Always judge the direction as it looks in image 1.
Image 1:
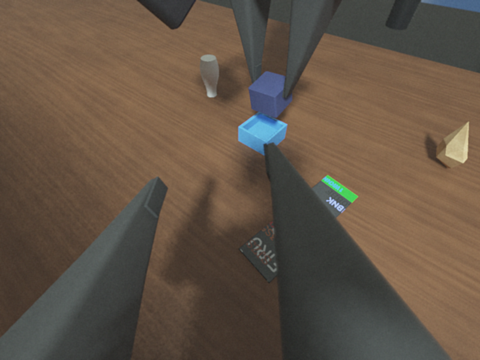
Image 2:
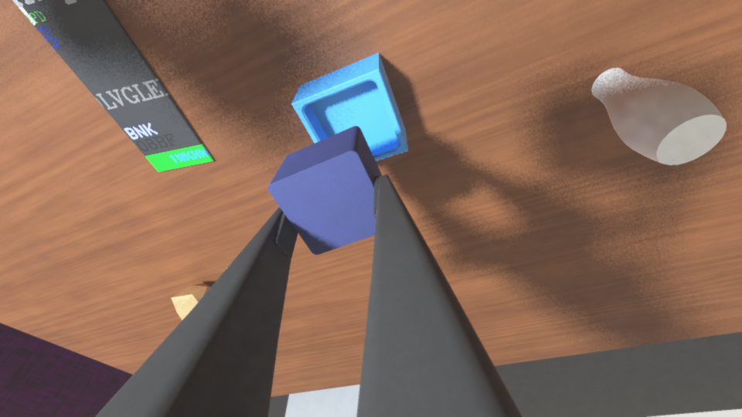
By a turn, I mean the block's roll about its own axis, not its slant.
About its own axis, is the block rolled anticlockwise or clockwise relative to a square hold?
anticlockwise
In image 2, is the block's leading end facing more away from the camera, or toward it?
away
